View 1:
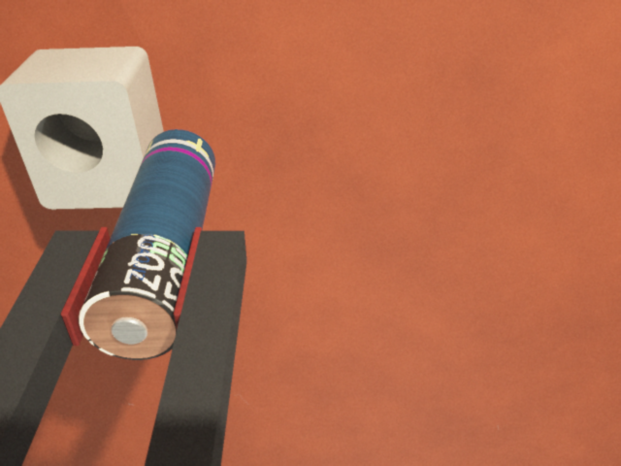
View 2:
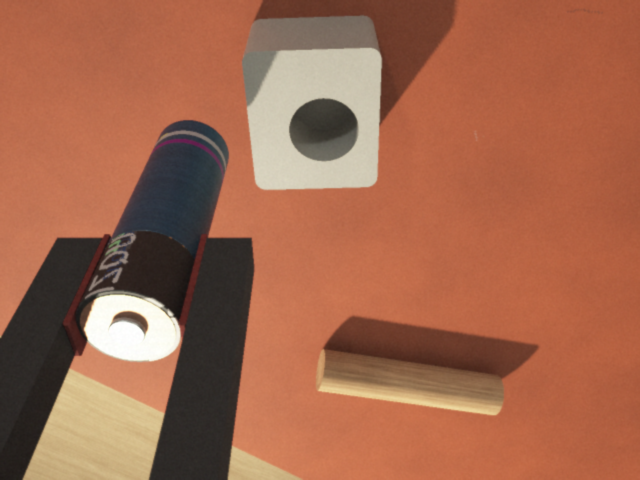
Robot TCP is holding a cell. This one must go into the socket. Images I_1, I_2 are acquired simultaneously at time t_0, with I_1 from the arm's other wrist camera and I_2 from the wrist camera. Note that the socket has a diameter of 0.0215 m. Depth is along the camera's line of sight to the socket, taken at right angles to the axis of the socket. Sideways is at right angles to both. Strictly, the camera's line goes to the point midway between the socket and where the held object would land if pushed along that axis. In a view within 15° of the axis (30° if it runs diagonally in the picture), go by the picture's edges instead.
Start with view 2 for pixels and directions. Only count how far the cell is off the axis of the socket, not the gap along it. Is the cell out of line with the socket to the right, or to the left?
left
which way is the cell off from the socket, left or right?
left
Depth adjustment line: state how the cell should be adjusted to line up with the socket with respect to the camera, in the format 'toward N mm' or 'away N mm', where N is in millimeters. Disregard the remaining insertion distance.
toward 8.4 mm
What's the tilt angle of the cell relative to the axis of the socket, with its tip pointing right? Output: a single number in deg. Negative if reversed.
1
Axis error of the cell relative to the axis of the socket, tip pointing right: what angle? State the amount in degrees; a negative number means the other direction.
1
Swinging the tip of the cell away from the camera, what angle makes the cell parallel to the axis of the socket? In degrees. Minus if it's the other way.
1
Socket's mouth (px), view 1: (69, 144)
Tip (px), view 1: (181, 159)
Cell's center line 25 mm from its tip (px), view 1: (167, 206)
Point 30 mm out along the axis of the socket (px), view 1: (34, 196)
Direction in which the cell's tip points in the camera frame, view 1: [-0.02, -0.61, 0.79]
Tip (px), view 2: (193, 151)
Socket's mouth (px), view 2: (323, 130)
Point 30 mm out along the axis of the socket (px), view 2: (325, 183)
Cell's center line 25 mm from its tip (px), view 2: (175, 200)
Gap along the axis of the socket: 11.2 mm
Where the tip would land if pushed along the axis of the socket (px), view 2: (199, 133)
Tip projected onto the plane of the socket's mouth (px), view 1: (187, 141)
